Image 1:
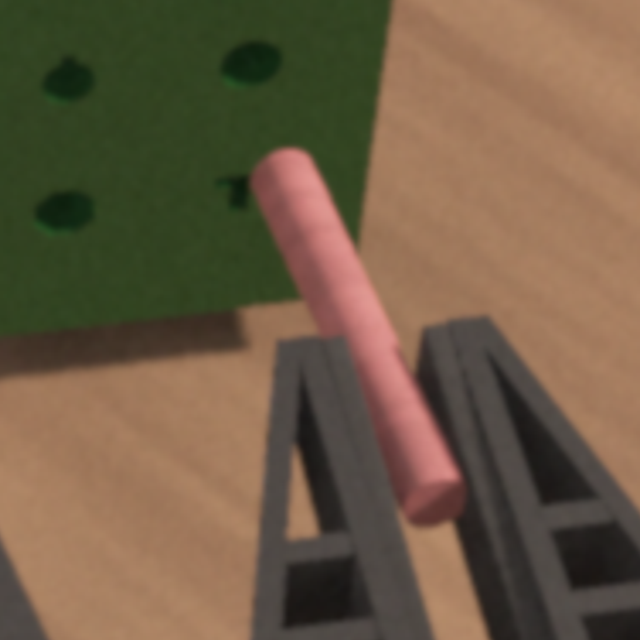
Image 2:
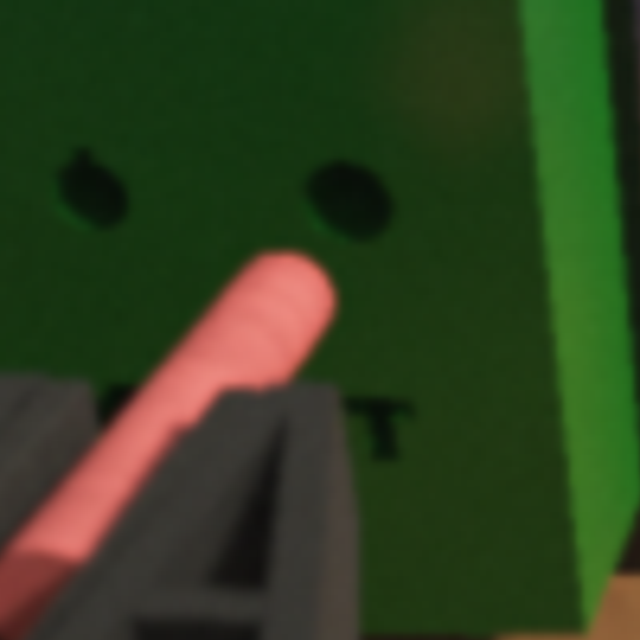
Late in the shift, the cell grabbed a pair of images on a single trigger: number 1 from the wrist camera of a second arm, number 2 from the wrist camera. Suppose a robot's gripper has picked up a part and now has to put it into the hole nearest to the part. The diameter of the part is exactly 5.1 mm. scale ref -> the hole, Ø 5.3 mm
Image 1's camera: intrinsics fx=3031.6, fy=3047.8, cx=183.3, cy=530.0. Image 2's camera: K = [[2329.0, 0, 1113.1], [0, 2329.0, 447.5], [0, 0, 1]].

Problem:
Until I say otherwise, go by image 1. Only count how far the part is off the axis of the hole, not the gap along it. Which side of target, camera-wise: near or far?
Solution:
Far.
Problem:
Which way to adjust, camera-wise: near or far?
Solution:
Near.
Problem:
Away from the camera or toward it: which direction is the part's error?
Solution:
Away from the camera.
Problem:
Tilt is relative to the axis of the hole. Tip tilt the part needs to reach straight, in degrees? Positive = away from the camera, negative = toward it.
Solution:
-4°
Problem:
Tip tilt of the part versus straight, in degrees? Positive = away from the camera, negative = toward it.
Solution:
+4°
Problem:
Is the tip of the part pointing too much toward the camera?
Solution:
No
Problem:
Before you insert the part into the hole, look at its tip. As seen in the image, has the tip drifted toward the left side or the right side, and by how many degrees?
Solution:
The left side, 6 degrees
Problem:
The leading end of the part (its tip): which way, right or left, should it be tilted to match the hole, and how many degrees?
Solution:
Right, 6°
